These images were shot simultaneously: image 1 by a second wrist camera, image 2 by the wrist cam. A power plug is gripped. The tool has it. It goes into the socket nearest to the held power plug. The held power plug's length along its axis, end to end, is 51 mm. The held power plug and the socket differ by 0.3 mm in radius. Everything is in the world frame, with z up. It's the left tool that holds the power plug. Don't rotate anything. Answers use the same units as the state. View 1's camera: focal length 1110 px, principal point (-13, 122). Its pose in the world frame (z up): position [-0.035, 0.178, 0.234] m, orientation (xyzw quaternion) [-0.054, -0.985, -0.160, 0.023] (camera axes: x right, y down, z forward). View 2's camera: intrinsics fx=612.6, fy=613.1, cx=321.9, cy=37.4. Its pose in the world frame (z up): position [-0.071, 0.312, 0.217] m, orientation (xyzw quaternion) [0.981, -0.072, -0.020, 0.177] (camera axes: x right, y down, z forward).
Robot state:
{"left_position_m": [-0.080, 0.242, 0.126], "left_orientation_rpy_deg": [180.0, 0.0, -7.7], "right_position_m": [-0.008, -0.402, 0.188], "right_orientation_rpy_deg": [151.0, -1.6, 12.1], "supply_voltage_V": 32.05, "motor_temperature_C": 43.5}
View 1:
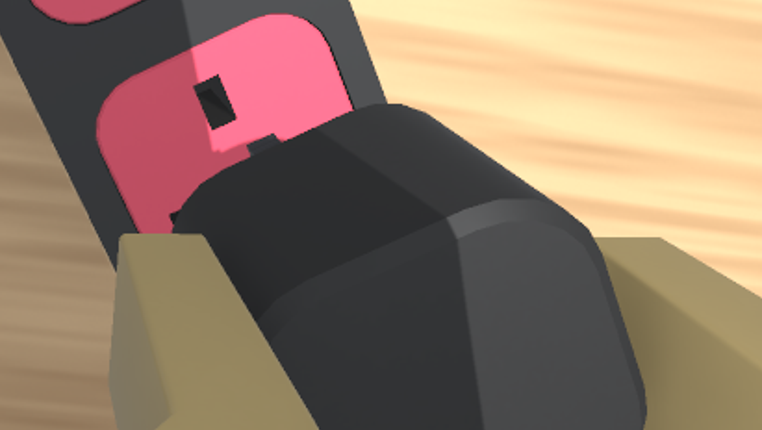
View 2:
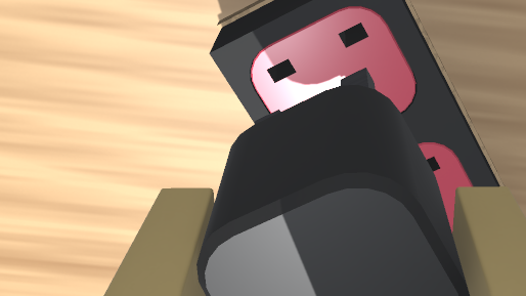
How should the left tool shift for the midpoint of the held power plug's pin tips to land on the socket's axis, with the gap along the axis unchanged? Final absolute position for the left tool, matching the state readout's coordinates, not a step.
[-0.080, 0.242, 0.126]

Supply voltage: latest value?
32.05 V
